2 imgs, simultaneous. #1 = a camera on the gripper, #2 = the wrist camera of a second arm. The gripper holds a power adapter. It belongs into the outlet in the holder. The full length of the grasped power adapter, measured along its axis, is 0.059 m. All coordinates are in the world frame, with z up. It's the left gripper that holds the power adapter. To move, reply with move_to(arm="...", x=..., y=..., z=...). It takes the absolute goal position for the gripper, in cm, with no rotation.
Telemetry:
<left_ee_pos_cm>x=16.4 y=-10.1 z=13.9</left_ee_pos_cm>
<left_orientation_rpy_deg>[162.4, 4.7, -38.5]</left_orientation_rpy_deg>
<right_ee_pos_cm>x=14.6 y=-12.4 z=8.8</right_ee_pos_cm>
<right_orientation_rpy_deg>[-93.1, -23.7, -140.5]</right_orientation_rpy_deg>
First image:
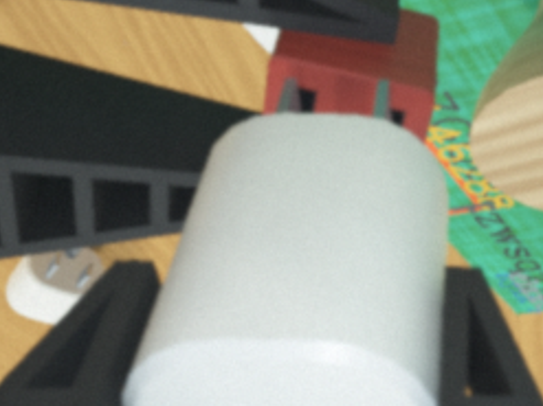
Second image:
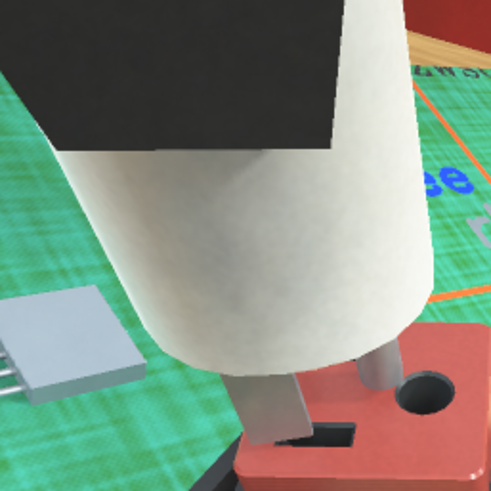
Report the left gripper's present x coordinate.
16.4 cm
